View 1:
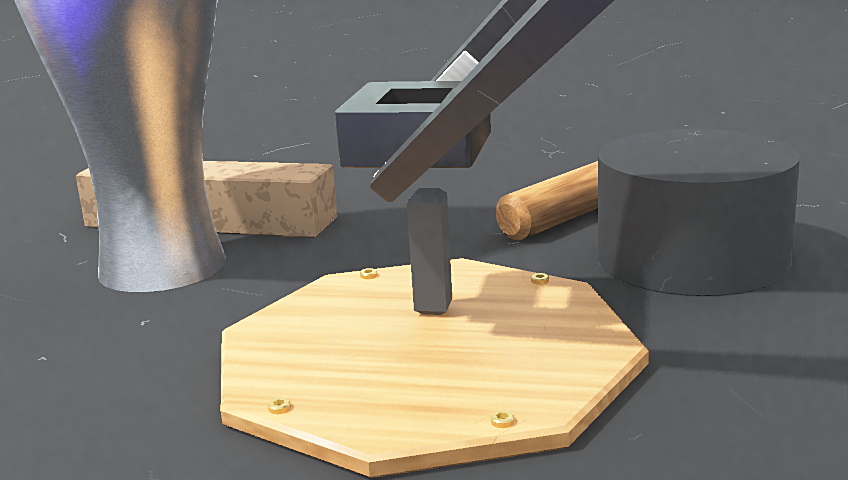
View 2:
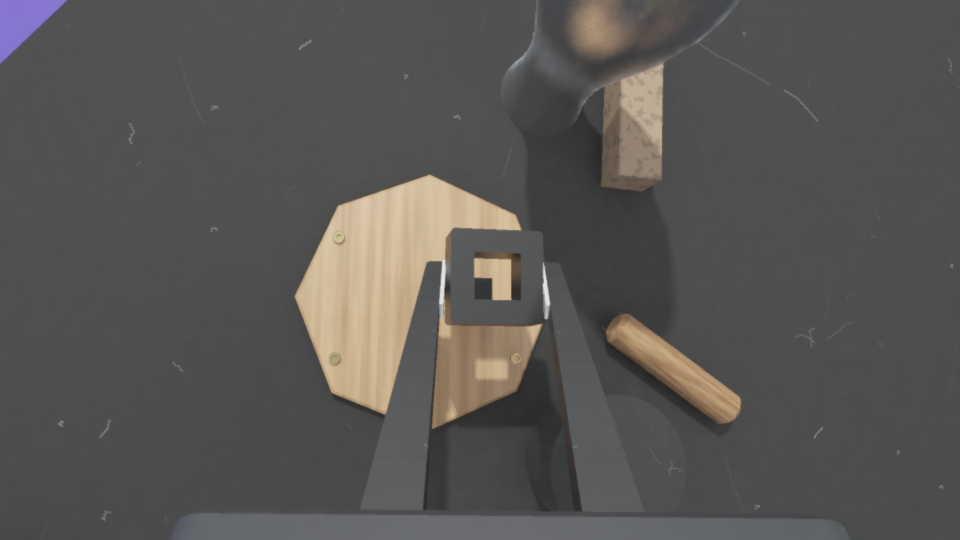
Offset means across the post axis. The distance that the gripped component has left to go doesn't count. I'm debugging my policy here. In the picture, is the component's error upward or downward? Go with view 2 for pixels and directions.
Upward
